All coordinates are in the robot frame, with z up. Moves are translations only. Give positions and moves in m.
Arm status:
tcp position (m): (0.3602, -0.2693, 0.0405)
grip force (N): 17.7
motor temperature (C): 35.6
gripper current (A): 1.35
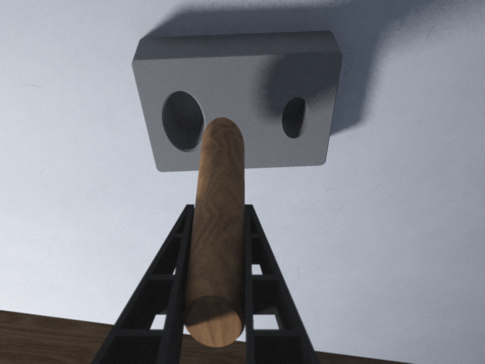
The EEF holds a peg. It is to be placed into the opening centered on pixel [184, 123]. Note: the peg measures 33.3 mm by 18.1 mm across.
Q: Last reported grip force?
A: 17.7 N

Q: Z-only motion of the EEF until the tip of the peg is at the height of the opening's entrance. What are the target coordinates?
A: (0.3602, -0.2693, 0.0189)
